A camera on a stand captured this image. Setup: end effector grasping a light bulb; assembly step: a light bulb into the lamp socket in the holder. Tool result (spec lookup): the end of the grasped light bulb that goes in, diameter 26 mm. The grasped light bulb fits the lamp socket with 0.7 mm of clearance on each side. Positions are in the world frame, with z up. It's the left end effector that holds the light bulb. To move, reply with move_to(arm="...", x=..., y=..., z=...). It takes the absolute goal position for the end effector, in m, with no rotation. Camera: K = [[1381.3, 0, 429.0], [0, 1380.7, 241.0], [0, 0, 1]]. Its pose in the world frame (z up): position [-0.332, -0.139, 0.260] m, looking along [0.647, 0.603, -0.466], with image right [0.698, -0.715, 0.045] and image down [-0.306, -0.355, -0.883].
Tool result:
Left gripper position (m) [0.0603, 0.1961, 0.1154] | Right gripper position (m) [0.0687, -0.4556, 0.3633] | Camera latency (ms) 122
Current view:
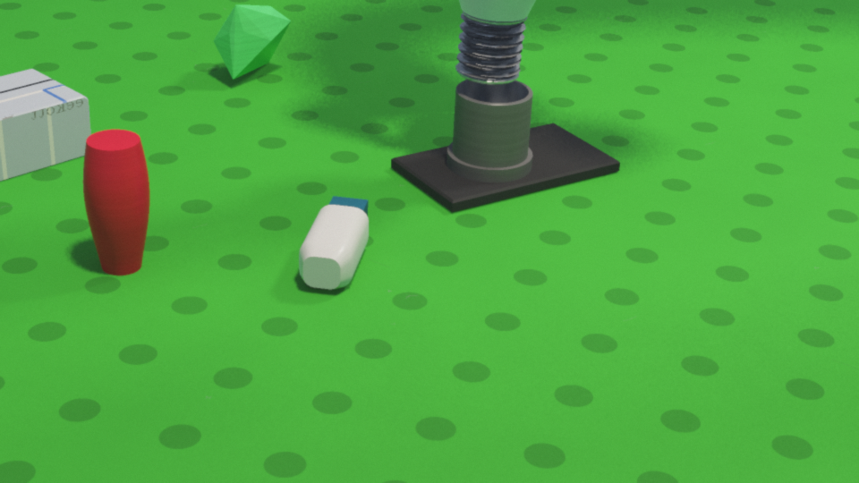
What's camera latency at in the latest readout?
122 ms
